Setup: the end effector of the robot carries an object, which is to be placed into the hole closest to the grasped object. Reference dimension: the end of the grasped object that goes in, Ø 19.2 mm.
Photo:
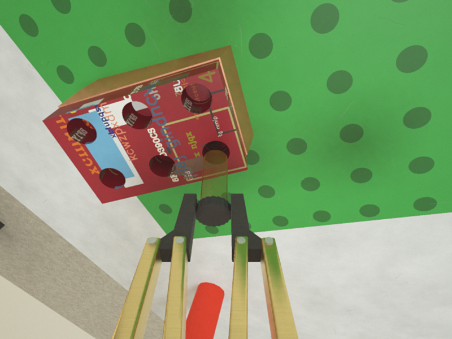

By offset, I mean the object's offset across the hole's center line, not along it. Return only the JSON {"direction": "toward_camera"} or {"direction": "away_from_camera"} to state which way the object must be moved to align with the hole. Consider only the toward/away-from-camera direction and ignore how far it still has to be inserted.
{"direction": "toward_camera"}
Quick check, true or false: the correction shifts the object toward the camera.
True
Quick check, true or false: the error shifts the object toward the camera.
False
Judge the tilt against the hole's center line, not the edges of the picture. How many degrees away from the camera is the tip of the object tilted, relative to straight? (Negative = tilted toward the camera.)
-7°
